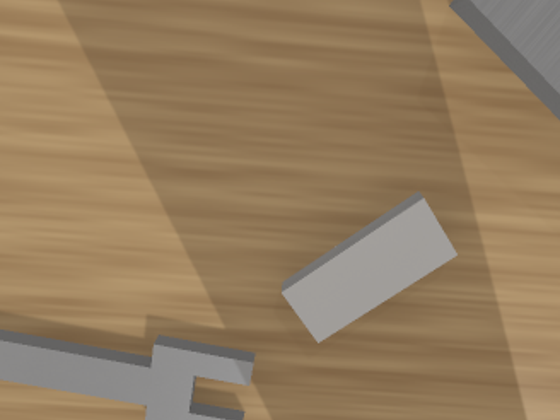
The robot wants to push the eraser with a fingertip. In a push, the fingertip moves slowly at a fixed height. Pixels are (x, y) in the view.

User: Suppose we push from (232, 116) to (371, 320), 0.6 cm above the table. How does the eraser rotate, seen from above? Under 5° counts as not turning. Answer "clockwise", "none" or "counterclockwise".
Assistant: counterclockwise
